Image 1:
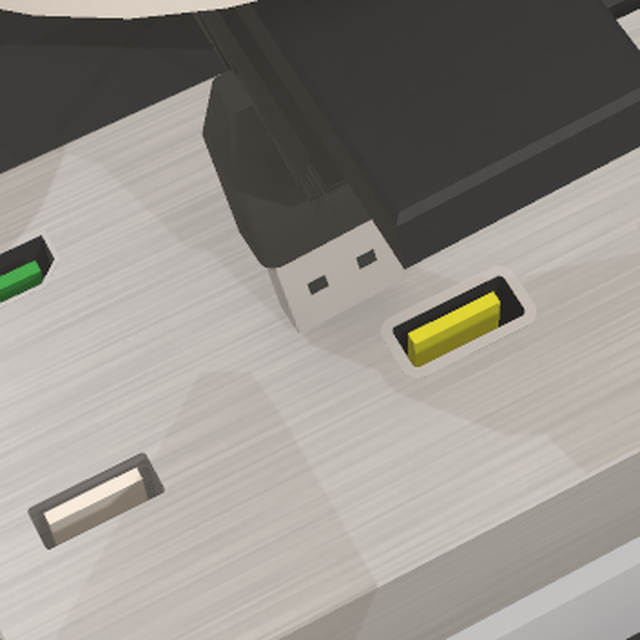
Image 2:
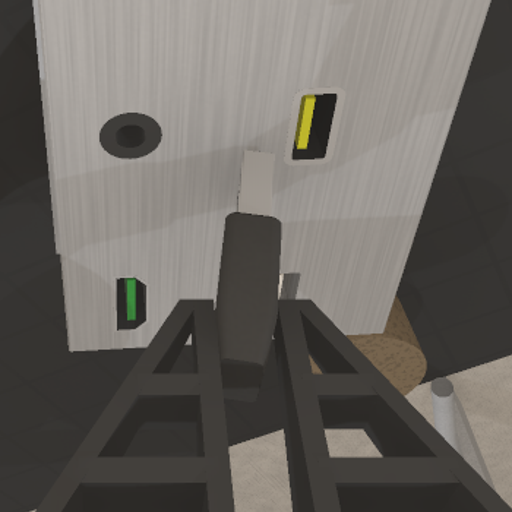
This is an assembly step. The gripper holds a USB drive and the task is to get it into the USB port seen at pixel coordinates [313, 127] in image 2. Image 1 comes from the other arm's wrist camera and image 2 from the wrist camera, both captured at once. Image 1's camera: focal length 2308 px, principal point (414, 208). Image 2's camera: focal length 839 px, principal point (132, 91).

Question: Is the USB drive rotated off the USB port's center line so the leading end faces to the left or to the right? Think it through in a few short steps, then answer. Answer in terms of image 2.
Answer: Leading end at (255, 177)
30 mm back along its center line: (240, 365)
If it were straight, that would be at (300, 357)
The difference has a component of 60.1 px to the left
At about 8.29 px/mm, that's 60.1 / 8.29 = 7.2 mm
Its rear end leans asin(7.2 / 30) = 14° that way, so its leading end points to the right
So: Right

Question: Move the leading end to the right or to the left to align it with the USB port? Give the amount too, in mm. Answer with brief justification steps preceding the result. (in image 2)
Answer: Leading end at (255, 177), USB port at (313, 127)
Gap along the axis ≈ 1.0 mm
Pushed straight in, it lands at (254, 172)
Its miss has a component of 69.9 px to the left
Scale that way ≈ 6.99 px/mm
Offset = 69.9 / 6.99 = 10.0 mm
So: Right, 10.0 mm

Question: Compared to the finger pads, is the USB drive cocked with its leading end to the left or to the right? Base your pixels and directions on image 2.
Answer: Right

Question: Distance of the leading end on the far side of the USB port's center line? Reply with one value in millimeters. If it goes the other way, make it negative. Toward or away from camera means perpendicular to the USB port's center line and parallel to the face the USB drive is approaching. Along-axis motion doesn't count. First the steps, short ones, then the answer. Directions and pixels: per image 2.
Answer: Image 2: leading end at (255, 177), USB port at (313, 127)
Image 1: leading end at (343, 292), USB port at (458, 321)
Let g be the gap along the axis, d the offset away from image 2's camera, and s the offset to the right in image 2
s ≈ -10.0 mm
In image 2 it looks 4.4 mm out along the axis: 0.71 g + 0.71 d + 0.04 s = 4.4
In image 1 it looks 2.5 mm out along the axis: 0.45 g - 0.67 d - 0.59 s = 2.5
Solving: g = 1.0 mm, d = 5.8 mm
So: +5.8
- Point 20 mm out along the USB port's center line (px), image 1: (461, 220)
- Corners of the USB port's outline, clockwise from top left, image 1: (390, 328), (501, 274), (527, 313), (415, 369)
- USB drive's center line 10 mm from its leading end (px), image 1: (322, 229)
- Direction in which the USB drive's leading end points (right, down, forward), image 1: [0.18, 0.63, 0.76]
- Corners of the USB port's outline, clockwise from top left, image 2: (301, 94), (338, 93), (324, 158), (290, 160)
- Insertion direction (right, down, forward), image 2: [-0.07, -0.64, 0.77]
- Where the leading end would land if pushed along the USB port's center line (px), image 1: (344, 297)
